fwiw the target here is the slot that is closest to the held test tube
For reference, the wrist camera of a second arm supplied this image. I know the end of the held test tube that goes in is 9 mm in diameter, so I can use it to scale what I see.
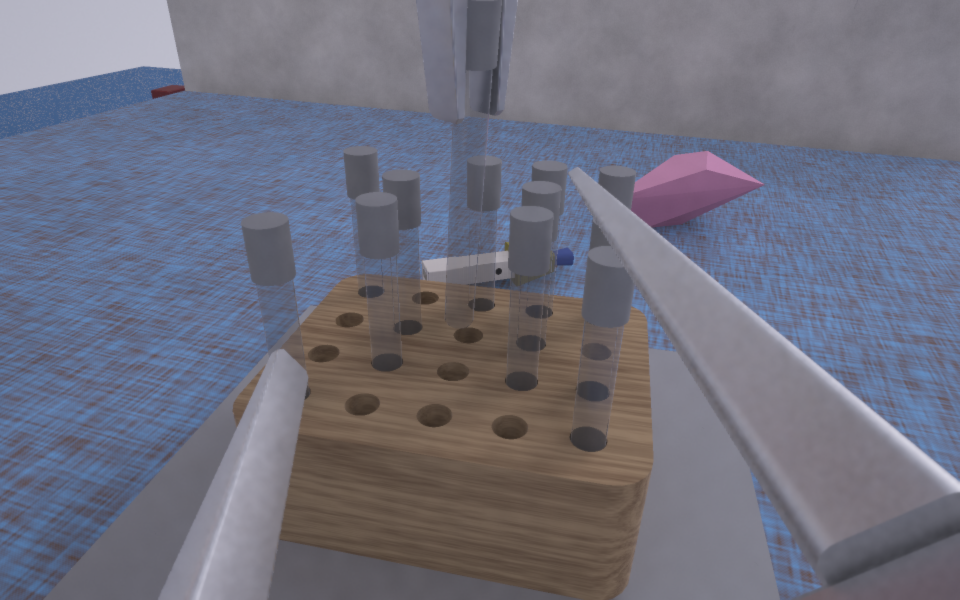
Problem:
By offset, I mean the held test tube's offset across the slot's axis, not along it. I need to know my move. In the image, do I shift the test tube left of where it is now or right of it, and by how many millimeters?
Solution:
Right of it, 3 mm
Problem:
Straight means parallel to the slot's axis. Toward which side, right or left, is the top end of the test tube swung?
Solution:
right
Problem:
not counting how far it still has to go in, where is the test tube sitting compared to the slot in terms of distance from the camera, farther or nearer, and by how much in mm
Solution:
nearer, 4 mm
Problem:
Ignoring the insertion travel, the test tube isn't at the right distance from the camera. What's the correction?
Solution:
Move it farther from the camera.
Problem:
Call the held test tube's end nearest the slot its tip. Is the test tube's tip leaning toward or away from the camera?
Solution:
It's leaning away from the camera.
